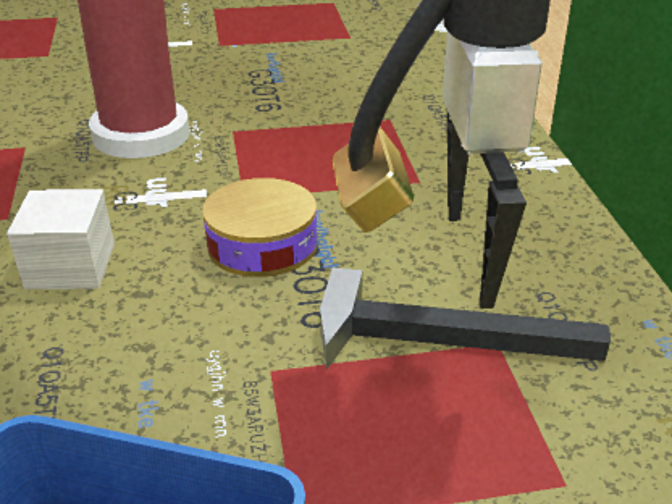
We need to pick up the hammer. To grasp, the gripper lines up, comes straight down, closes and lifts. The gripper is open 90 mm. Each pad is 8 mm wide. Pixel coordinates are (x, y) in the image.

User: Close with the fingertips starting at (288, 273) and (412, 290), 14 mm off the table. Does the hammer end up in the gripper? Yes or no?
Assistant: Yes
